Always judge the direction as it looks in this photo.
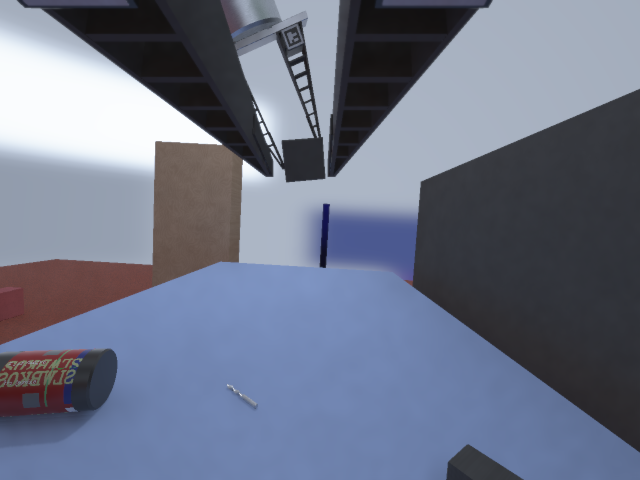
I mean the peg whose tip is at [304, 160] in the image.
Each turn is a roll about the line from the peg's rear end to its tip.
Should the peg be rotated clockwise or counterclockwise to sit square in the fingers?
Counterclockwise
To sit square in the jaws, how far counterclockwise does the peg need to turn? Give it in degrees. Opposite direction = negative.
18
